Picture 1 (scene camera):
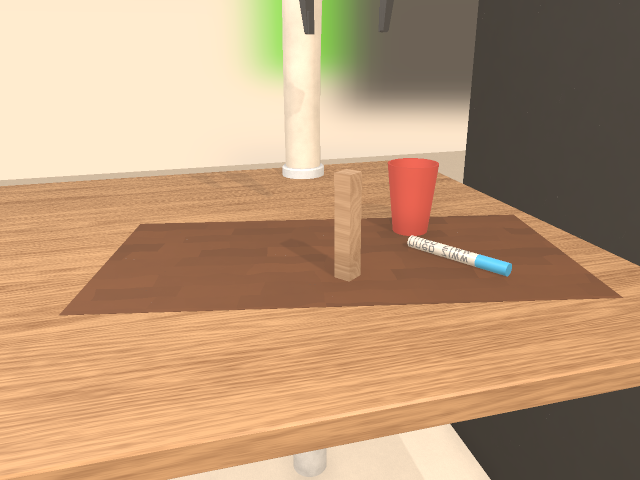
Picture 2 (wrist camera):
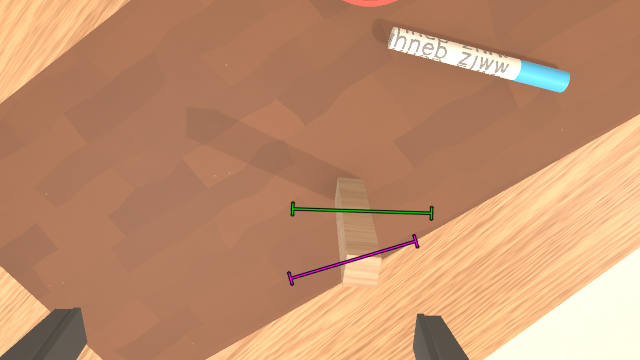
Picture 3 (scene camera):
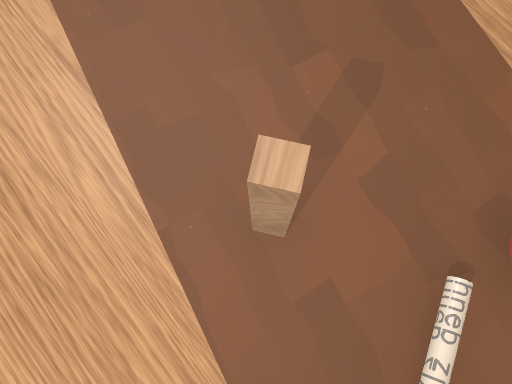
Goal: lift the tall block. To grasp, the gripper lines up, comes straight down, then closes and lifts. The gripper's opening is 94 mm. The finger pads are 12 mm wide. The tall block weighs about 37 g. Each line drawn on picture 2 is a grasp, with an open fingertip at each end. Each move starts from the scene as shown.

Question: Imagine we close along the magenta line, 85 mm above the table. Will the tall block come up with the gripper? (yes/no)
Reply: no

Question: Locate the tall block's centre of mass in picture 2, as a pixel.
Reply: [354, 224]

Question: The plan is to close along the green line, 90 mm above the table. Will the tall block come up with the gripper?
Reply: No
